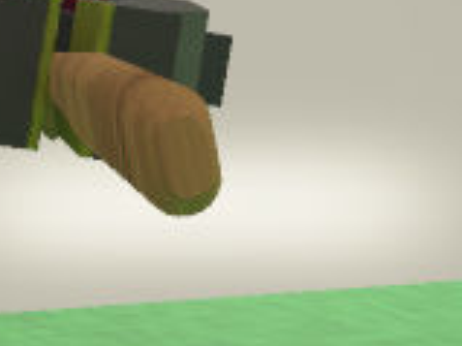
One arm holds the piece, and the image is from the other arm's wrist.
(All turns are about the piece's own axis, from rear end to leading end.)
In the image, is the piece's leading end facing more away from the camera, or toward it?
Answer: toward
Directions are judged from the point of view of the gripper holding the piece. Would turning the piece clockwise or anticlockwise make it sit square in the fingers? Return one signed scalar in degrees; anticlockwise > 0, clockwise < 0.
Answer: 21
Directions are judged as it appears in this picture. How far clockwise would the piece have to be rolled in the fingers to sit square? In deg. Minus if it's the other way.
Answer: 21
